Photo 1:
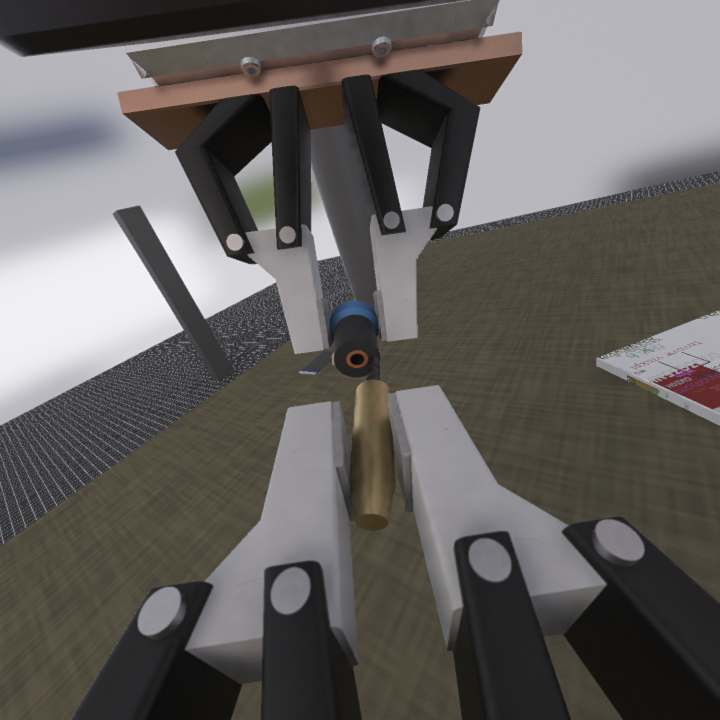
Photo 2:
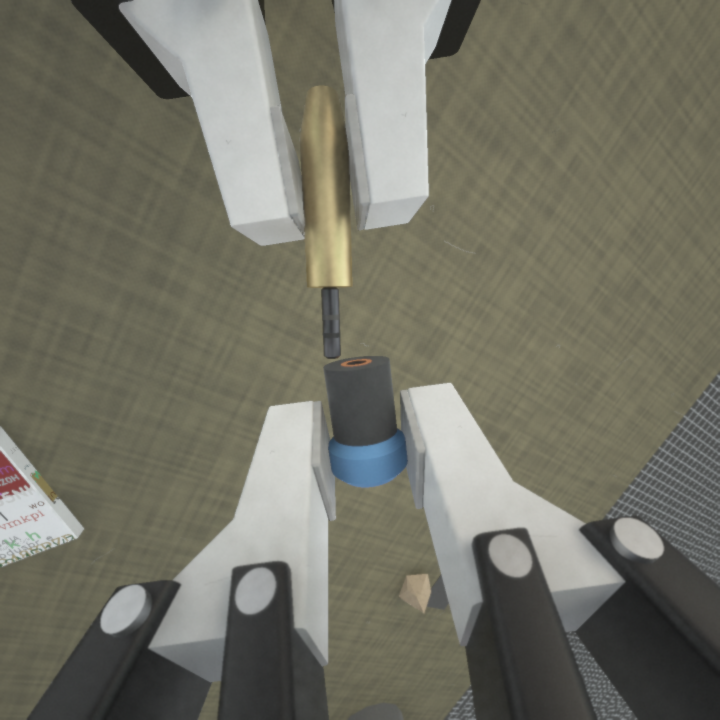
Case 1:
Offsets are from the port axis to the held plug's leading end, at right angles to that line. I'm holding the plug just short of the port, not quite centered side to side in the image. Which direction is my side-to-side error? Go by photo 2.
Leftward.
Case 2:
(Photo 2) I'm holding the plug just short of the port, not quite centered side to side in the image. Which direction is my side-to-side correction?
Rightward.
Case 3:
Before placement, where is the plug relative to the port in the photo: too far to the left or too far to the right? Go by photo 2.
It's too far to the left.
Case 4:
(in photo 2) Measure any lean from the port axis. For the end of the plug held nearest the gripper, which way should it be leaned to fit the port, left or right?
left
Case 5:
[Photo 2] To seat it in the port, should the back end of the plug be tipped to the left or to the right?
left
